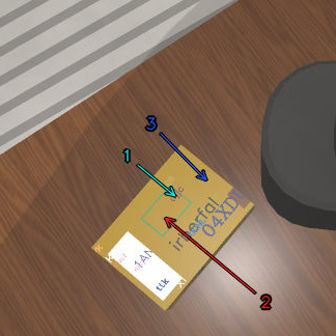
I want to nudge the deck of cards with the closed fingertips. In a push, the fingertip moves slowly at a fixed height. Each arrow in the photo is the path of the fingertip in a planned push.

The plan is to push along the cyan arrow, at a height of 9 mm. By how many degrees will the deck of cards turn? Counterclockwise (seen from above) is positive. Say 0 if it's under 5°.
-20
